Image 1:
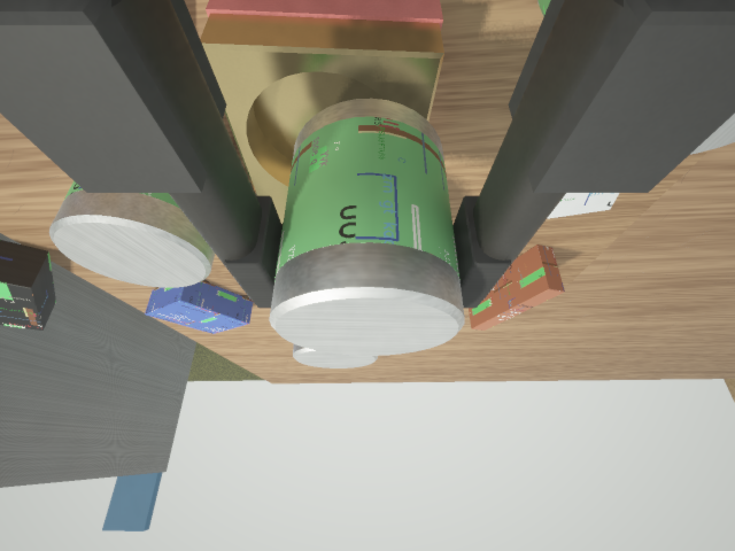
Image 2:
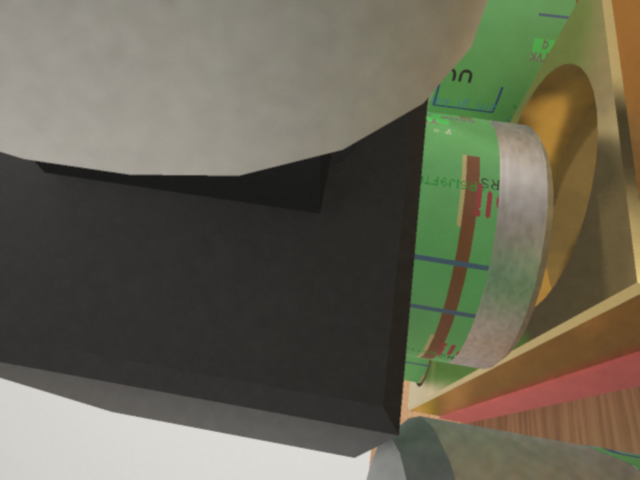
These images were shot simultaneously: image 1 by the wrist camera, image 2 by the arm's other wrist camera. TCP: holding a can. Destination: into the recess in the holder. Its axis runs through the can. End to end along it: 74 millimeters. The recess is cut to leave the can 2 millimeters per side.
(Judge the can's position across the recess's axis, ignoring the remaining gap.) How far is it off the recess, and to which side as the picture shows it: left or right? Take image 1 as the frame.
17.8 mm to the right
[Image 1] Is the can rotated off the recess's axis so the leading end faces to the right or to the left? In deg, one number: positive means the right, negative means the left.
0
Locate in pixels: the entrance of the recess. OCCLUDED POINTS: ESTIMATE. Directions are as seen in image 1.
(326, 147)
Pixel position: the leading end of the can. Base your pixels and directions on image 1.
(368, 162)
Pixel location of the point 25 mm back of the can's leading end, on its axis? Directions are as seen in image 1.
(367, 210)
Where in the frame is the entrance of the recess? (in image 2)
(531, 191)
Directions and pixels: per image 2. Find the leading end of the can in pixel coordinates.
(502, 248)
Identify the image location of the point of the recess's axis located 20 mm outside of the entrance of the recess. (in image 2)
(456, 181)
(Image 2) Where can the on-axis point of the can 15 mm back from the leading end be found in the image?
(443, 239)
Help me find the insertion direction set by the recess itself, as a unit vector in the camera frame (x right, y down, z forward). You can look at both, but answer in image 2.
[0.99, 0.15, -0.08]
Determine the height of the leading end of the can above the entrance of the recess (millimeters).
7.4
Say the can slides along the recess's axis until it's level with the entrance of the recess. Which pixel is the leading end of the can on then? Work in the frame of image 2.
(532, 252)
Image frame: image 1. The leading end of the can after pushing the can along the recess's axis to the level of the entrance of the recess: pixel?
(368, 149)
